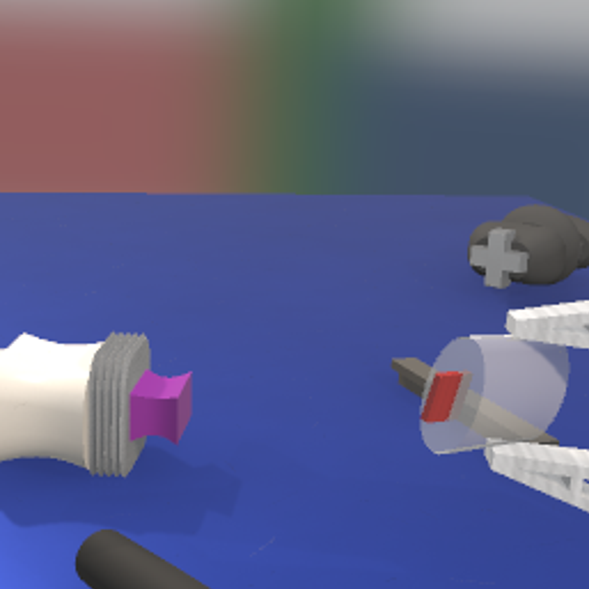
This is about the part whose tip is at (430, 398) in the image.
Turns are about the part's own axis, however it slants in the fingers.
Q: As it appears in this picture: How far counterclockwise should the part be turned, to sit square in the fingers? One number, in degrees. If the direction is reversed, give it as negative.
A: 10
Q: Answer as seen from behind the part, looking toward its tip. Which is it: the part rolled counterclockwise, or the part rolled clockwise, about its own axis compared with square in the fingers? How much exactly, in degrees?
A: counterclockwise, 10°
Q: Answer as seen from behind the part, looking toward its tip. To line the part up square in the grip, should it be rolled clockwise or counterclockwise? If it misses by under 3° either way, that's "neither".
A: clockwise
